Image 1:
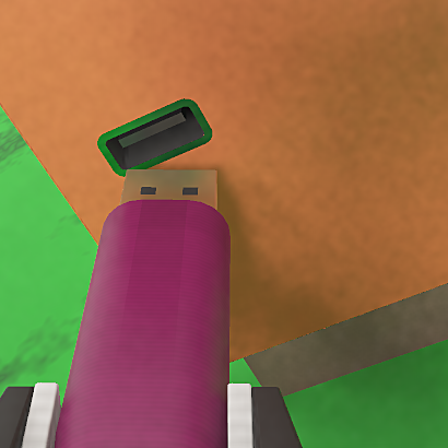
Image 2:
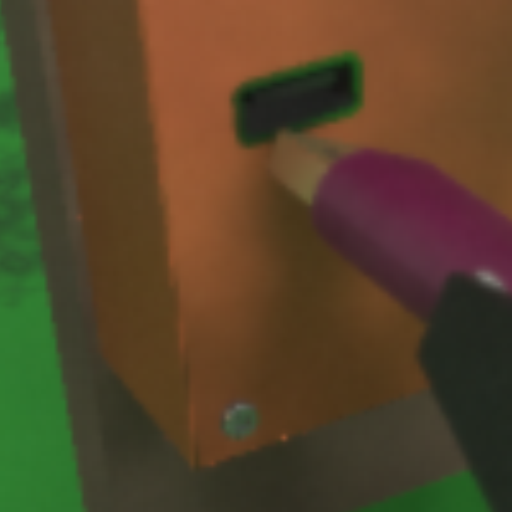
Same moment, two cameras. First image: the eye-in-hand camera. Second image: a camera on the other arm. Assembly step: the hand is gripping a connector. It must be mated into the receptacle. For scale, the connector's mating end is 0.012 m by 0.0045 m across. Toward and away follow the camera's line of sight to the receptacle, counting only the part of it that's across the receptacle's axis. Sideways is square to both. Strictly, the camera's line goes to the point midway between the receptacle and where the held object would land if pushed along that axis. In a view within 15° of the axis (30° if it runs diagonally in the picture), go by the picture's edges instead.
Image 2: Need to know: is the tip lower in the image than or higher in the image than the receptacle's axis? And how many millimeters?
3.1 mm lower
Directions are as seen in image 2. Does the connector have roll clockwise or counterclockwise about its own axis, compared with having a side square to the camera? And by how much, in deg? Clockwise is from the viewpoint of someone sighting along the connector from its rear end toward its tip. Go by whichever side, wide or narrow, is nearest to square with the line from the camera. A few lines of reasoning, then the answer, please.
Across its tip, its midline runs from (314, 179) to (328, 138)
Square to the camera, that would run from (308, 177) to (334, 141)
So it's rolled about 22° counterclockwise
Final answer: 22° counterclockwise
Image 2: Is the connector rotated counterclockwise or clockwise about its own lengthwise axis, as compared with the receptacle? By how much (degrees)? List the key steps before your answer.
Across its tip, its midline runs from (314, 179) to (328, 138)
Matched to the receptacle, that would run from (323, 179) to (319, 139)
So it's rolled about 26° clockwise
Final answer: 26° clockwise
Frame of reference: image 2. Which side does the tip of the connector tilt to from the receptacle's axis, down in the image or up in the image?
Down
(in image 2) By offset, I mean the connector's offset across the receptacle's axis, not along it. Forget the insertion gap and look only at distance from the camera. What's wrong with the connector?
Too far from the camera.
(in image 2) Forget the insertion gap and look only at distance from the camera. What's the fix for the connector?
Move it toward the camera.
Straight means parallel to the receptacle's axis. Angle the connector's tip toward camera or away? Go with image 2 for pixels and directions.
toward
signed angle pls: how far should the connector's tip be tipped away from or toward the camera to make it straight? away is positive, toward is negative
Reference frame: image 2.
-2°
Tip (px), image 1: (172, 183)
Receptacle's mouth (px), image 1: (154, 138)
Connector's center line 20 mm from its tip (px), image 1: (161, 272)
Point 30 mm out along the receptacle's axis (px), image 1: (139, 281)
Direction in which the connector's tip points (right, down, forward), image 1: [0.03, -0.47, 0.88]
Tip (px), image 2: (321, 159)
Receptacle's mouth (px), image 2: (298, 99)
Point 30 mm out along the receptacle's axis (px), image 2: (444, 222)
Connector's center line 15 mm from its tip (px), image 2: (391, 213)
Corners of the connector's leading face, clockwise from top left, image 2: (279, 128), (376, 148), (362, 188), (265, 170)
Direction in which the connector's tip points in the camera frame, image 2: [-0.44, -0.48, 0.76]
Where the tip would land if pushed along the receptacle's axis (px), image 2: (303, 143)
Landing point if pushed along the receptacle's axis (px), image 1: (173, 167)
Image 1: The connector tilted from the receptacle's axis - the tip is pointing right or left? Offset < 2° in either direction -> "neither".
neither
